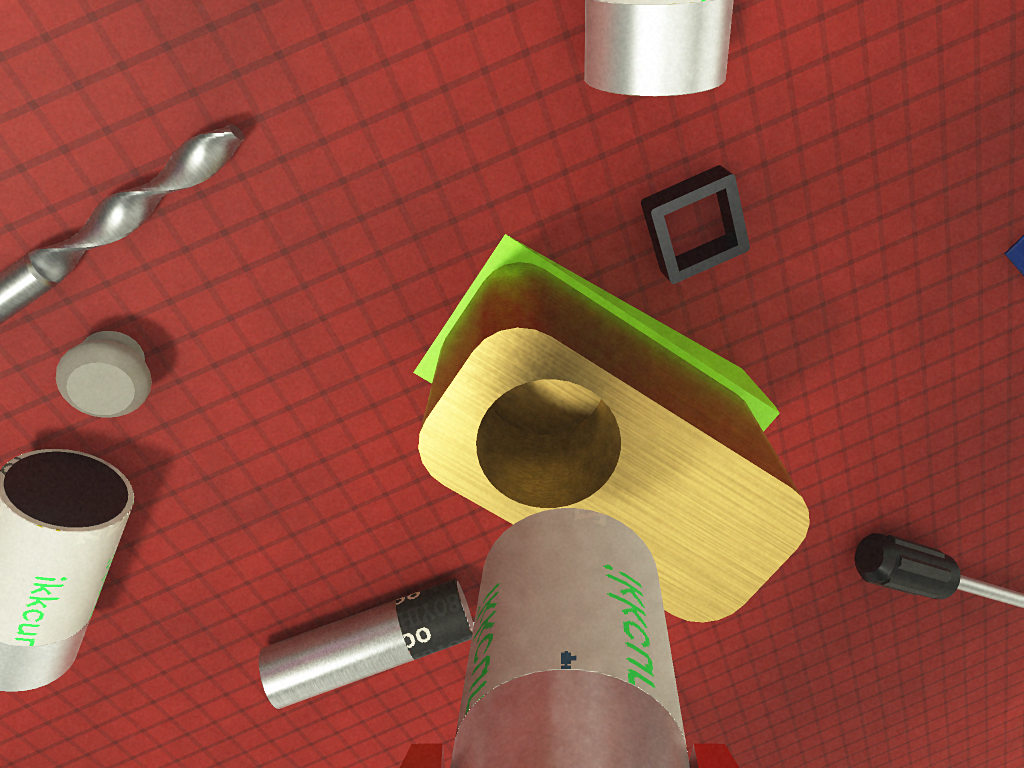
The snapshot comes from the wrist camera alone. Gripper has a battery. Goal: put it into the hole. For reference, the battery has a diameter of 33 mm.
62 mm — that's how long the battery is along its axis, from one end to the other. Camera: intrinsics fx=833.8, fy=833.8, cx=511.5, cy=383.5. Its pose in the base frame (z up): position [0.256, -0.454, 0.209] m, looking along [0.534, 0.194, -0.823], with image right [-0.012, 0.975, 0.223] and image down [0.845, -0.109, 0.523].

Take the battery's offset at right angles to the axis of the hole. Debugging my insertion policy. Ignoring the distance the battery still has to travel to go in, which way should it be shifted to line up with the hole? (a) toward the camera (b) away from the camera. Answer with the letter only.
a

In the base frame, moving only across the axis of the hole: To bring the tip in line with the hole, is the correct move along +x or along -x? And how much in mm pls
6.8 mm -x

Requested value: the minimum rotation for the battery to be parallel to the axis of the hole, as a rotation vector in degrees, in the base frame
[-3, 1, 0]

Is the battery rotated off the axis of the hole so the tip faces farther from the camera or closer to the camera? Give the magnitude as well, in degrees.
1.4° farther

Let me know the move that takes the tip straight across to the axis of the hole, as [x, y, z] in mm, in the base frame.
[-6.8, -2.6, -1.7]

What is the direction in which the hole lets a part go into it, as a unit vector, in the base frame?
[0.15, 0.23, -0.96]

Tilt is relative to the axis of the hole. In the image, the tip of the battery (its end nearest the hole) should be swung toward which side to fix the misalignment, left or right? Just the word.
left

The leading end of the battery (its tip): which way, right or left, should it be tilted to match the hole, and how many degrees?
Left, 3.0°

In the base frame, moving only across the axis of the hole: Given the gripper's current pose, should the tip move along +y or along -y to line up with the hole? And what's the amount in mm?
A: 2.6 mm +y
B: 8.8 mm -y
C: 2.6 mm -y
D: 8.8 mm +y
C

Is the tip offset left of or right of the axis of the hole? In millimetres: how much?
2.3 mm right

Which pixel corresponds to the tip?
(569,583)

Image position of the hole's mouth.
(548,446)

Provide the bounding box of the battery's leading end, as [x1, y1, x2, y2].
[482, 507, 657, 653]

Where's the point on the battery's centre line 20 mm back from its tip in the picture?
(569,655)

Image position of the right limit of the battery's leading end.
(658,580)

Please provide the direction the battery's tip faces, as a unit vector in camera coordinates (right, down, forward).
[0.06, -0.38, 0.92]

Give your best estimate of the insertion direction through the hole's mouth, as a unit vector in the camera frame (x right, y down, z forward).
[0.01, -0.40, 0.92]

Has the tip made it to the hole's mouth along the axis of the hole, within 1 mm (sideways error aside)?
no

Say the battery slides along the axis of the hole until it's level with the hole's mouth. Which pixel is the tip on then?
(560,472)

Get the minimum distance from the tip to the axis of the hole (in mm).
7.5
